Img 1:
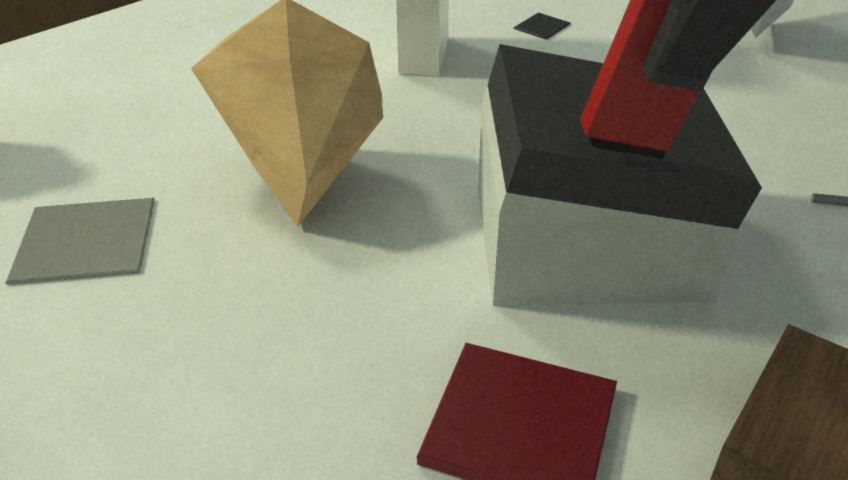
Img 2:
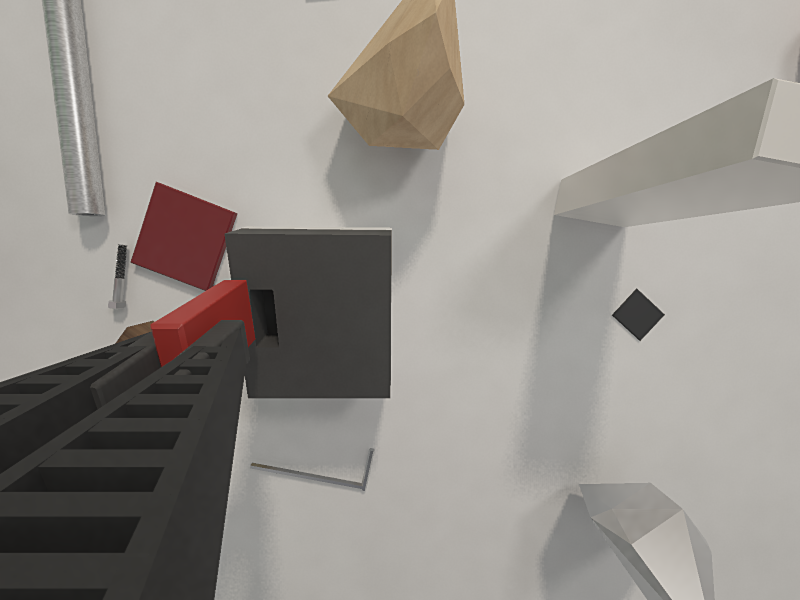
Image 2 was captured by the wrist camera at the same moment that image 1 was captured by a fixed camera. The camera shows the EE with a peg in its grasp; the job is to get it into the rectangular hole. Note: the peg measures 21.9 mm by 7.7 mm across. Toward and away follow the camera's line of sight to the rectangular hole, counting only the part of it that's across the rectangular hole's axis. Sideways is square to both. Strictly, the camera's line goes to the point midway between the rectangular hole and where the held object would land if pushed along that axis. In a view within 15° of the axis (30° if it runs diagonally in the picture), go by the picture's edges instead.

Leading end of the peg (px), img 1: [623, 137]
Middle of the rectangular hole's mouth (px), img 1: [631, 145]
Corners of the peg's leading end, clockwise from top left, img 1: [581, 122], [658, 137], [664, 151], [586, 137]
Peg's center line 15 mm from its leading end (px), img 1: [647, 84]
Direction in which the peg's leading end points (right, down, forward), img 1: [-0.23, 0.74, 0.63]
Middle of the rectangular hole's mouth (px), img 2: [264, 319]
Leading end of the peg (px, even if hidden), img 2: [240, 309]
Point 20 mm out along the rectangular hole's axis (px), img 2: [242, 343]
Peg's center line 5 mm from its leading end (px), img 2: [234, 315]
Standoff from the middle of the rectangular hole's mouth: 5.1 mm
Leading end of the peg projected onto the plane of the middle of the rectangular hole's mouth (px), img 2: [246, 304]
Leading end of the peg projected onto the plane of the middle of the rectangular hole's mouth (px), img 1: [615, 154]
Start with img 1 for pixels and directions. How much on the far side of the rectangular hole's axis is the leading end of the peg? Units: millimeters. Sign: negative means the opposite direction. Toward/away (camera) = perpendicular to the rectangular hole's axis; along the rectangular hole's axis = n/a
-7.4
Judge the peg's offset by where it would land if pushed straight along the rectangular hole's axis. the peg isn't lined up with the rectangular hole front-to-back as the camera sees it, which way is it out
forward, toward the camera
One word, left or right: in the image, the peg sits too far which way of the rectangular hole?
left
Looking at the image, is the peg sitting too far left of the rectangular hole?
Yes
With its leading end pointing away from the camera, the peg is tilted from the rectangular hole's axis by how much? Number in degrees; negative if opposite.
1
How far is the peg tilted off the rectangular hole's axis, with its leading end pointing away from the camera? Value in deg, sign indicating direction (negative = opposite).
1
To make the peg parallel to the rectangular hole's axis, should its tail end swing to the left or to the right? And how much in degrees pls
Left, 2°
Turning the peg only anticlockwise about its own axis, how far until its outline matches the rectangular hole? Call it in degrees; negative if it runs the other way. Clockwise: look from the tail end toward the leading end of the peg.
-1
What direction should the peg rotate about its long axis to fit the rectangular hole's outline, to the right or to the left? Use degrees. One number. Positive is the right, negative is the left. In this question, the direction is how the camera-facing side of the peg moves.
-1
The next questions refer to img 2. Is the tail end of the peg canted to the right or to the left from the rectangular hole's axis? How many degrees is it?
Left, 1°
